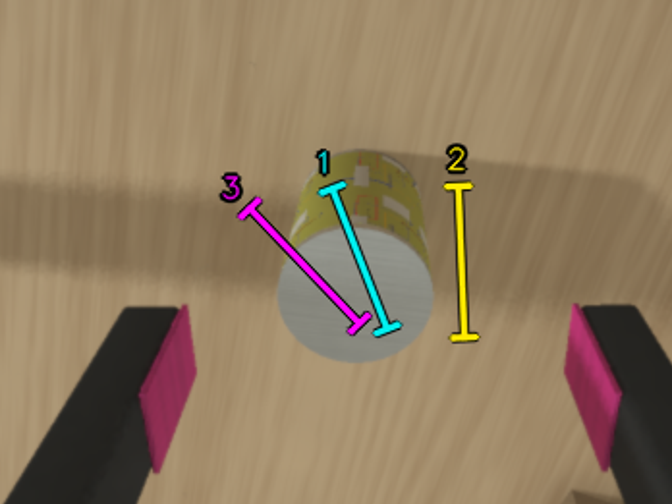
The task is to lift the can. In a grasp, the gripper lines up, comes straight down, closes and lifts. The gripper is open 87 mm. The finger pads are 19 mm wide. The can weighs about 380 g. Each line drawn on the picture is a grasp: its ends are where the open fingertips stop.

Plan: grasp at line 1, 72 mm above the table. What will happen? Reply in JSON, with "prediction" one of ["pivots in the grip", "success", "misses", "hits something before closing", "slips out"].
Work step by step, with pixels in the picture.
Open fingertips: [332, 188] and [387, 329]
Way in: clear.
The fingers overlap it by 38 mm from their tips.
Width at the pads: 73 mm
Once gripped, the pads press on it head-on.
Weight: about 380 g
Center of mass: [358, 246], 2 mm horizontally from the middle of where it's gripped
The pads can hold that.
Answer: {"prediction": "success"}
